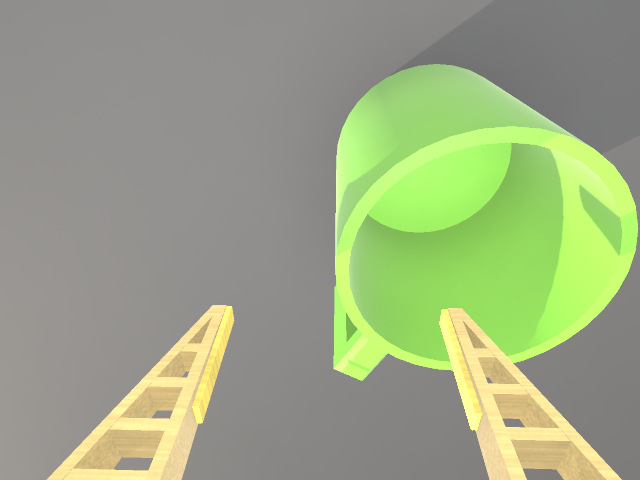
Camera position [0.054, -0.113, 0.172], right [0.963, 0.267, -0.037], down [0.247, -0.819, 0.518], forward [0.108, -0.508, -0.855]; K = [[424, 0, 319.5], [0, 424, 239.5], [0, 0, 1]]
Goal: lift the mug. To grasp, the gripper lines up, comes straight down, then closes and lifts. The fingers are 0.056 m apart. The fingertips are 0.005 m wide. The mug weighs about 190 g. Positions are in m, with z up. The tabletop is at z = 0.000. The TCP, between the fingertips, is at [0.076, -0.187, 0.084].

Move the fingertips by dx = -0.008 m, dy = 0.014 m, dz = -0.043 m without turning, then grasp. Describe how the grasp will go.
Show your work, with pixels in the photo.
Open fingertips: [242, 194] and [408, 195]
Their height above the table: 0.041 m
Way in: clear.
The fingers overlap it by 0.040 m from their tips.
Width at the pads: 0.004 m
Once gripped, the pads press on it head-on.
Weight: about 190 g
Center of mass: [431, 206], 0.033 m horizontally from the middle of where it's gripped
The pads can hold that.
Answer: It's held firmly, and lifts cleanly.
